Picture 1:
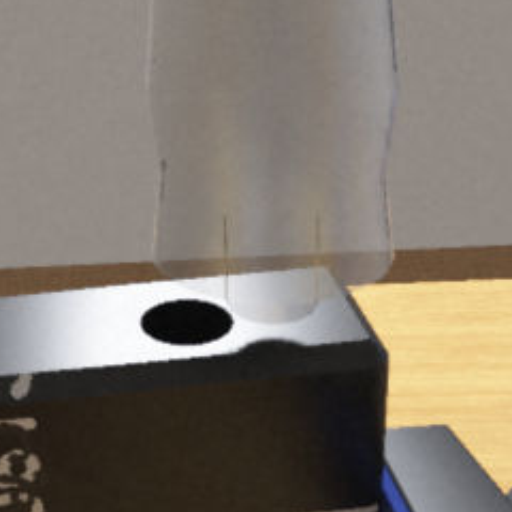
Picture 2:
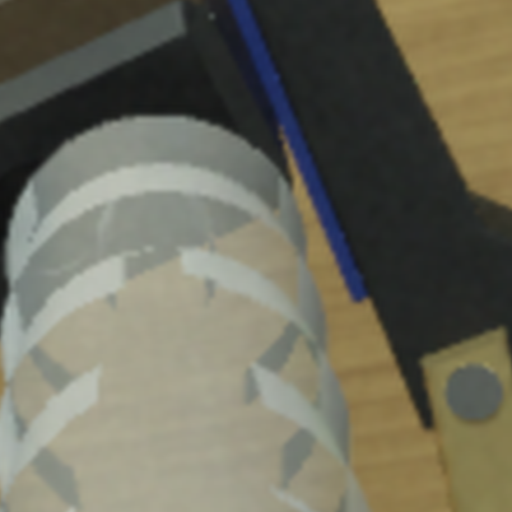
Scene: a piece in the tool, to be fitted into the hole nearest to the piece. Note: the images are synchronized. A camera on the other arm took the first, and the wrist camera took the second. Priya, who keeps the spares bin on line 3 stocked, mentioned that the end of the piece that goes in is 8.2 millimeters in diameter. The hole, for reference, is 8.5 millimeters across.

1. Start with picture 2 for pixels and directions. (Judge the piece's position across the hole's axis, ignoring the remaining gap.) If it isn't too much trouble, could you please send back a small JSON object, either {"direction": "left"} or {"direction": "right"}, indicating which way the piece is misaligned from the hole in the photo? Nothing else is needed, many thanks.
{"direction": "right"}
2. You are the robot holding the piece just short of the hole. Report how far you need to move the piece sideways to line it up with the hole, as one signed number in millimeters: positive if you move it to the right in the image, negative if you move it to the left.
-8 mm
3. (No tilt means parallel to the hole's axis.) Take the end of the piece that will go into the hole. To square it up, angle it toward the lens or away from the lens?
Toward the lens
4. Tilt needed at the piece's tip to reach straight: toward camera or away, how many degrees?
Toward, 2°
